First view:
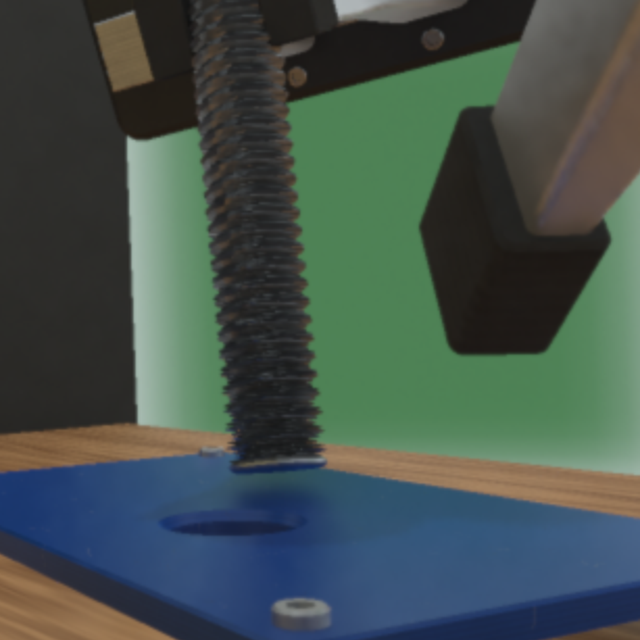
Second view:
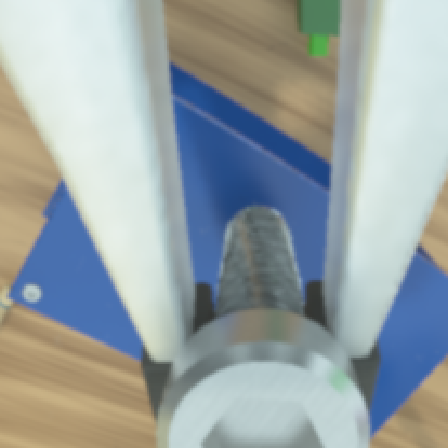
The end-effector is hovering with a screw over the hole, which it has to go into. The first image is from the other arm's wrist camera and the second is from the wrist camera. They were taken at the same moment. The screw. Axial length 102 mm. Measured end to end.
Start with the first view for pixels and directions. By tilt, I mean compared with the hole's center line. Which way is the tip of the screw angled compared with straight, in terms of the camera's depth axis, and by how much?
Toward the camera, 11°

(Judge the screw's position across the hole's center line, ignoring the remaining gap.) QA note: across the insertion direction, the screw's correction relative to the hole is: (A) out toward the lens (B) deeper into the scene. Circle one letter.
A

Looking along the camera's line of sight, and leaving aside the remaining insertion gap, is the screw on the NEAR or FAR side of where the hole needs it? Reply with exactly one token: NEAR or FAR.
FAR

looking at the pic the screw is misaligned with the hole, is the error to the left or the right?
to the right

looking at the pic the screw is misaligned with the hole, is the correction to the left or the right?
to the left

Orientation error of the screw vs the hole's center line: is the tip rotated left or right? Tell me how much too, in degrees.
Right, 3°

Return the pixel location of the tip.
(278, 469)

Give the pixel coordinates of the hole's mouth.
(232, 521)

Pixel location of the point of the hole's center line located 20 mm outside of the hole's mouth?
(225, 368)

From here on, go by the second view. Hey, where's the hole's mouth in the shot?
(276, 335)

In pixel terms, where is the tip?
(258, 234)

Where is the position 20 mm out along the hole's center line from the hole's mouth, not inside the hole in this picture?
(287, 375)

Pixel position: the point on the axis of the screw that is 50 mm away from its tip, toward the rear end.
(259, 298)

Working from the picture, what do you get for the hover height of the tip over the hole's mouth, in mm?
2.5 mm

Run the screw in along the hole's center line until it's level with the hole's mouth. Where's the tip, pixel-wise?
(256, 231)

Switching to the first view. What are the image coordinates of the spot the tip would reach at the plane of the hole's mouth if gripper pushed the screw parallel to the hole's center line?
(279, 485)
